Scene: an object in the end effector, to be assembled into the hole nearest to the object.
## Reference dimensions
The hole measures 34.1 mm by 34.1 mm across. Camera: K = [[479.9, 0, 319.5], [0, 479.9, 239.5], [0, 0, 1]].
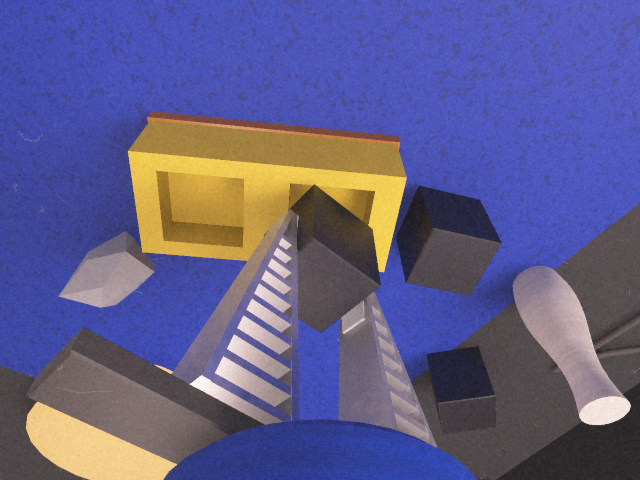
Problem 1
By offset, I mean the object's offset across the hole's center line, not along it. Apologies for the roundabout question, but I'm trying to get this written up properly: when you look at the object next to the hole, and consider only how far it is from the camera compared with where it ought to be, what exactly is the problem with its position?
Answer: It's too far from the camera

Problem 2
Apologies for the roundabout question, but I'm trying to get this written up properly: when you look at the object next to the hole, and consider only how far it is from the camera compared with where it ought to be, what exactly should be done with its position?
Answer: Move it closer to the camera

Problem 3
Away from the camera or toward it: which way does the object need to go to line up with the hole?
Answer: toward

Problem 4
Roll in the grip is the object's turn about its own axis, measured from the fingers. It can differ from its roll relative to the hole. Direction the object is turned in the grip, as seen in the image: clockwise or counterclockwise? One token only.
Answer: counterclockwise

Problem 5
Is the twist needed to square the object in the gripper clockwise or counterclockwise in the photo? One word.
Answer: clockwise

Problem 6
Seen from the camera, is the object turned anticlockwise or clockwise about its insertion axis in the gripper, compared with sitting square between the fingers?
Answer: Anticlockwise

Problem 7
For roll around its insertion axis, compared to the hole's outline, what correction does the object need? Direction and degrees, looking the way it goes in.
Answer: Counterclockwise 35°

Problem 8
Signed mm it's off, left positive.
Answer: 4.2 mm
